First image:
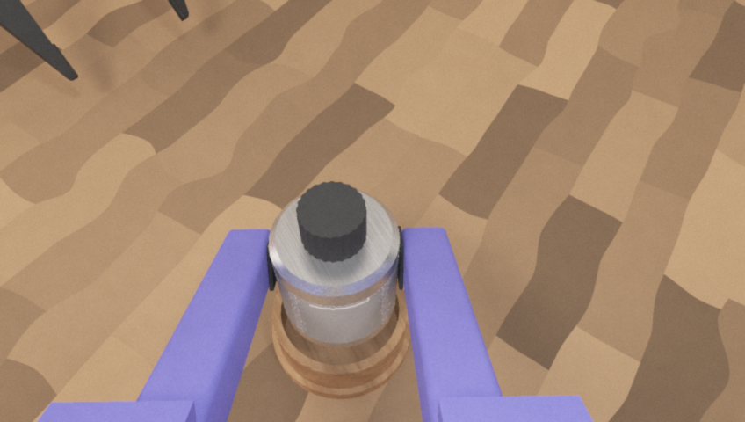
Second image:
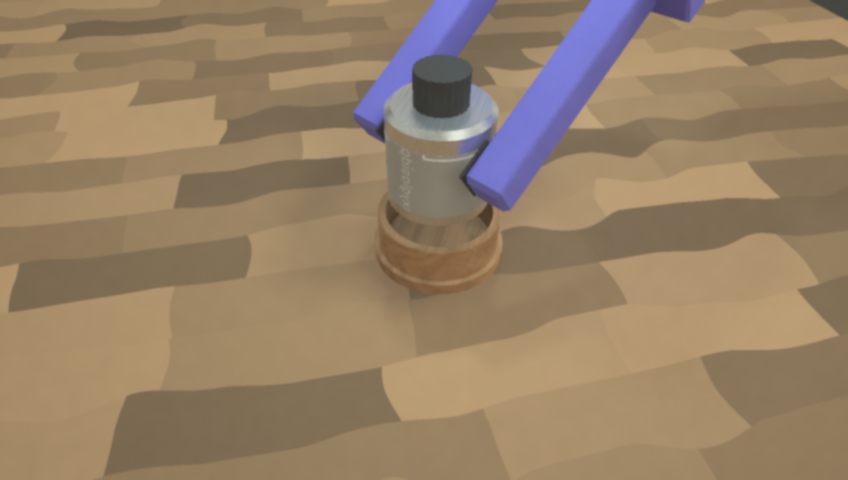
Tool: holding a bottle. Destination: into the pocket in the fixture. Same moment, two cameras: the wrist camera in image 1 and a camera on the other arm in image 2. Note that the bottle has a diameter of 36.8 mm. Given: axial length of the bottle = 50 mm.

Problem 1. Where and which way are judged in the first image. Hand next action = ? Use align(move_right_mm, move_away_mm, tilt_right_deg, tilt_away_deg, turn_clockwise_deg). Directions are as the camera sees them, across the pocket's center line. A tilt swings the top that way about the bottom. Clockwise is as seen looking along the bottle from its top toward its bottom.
align(-0.4, -0.4, 0, -1, 0)
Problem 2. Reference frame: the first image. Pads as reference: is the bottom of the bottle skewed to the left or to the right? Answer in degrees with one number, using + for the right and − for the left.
0
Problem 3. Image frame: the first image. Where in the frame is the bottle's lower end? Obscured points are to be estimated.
(340, 297)
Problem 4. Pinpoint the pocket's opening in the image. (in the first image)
(340, 307)
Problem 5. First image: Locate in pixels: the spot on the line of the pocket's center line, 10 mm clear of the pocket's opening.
(338, 294)
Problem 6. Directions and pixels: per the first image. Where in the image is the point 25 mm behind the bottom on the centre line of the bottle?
(336, 258)
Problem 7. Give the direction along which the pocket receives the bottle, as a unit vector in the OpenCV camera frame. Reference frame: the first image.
[0.00, 0.57, 0.82]
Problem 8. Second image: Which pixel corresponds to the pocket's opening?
(439, 209)
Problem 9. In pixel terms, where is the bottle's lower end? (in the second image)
(438, 196)
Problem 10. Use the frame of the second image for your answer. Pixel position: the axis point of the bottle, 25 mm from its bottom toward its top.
(440, 138)
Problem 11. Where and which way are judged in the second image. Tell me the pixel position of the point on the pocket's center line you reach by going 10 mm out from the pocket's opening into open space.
(440, 188)
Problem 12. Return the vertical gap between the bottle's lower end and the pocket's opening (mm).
6.5
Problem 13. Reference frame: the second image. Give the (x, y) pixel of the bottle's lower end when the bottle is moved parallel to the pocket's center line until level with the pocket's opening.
(437, 209)
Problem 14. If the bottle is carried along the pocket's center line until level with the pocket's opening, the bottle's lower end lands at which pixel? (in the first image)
(341, 306)
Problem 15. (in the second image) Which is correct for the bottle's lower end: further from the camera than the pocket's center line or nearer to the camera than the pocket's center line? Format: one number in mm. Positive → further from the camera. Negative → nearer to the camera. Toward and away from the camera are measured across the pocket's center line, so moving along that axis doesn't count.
-0.1
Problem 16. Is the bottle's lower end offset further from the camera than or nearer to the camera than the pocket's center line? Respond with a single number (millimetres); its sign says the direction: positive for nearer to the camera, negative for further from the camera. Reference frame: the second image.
0.1
